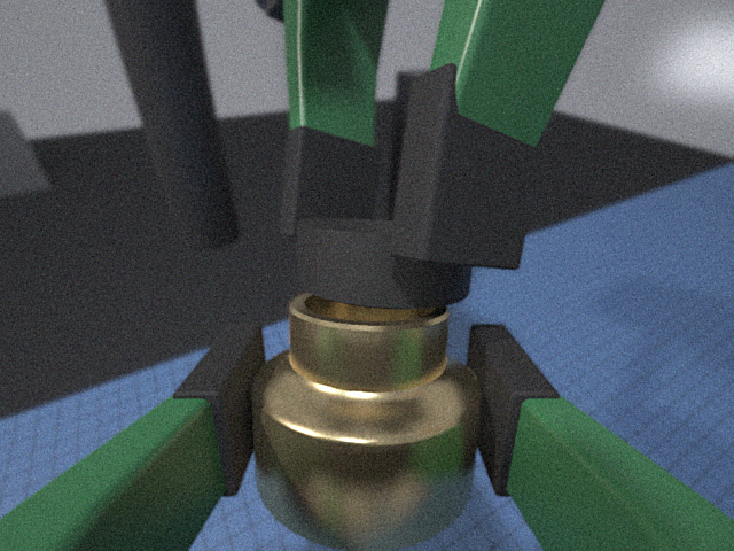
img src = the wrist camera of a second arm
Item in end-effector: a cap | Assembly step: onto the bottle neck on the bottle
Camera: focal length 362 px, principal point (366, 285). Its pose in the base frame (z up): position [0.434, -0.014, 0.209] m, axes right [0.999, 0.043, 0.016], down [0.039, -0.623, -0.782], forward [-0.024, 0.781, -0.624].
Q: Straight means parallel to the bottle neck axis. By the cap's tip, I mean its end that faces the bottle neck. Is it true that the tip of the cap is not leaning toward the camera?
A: Yes
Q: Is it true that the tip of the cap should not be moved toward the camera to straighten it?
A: No
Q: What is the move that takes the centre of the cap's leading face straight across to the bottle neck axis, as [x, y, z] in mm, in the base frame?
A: [-2.8, -6.0, 3.0]
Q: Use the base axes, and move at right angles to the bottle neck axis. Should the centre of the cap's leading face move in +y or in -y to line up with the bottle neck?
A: -y
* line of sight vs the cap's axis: 77 deg
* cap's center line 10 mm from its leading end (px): (385, 241)
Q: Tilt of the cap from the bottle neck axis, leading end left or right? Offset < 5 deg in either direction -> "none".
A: none
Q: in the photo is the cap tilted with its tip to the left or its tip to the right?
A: left
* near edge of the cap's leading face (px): (383, 309)
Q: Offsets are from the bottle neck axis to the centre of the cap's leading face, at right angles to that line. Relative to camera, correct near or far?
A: Near
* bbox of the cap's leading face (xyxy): [296, 267, 469, 309]
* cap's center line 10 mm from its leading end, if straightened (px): (384, 240)
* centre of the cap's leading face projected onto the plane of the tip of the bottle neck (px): (382, 295)
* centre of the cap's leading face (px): (382, 283)
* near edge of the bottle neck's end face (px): (367, 325)
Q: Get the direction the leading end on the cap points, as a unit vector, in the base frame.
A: [-0.03, -0.42, -0.91]
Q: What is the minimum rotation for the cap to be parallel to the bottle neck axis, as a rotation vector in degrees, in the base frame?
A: [-2, -2, 1]
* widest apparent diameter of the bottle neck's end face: 155 px
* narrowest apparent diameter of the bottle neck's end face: 39 px
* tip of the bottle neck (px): (369, 302)
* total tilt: 3 deg
